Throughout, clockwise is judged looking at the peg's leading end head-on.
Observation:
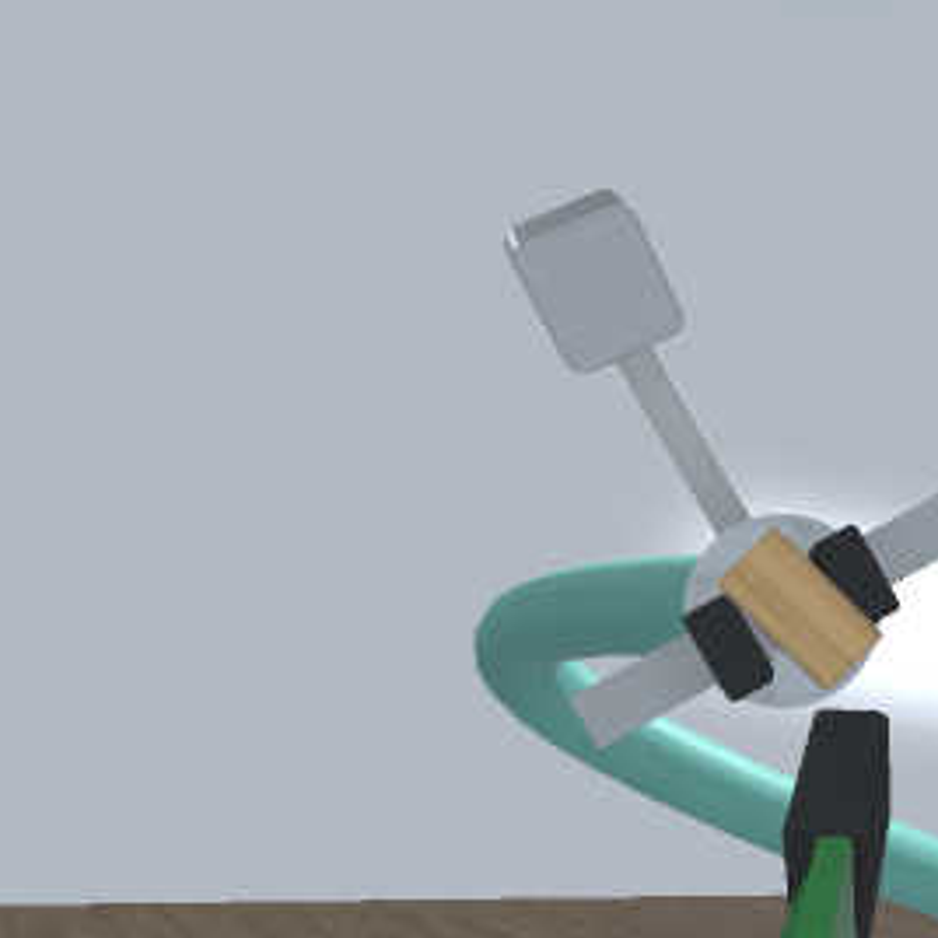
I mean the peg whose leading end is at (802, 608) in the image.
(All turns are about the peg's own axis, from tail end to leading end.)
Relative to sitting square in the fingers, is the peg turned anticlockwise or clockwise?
anticlockwise
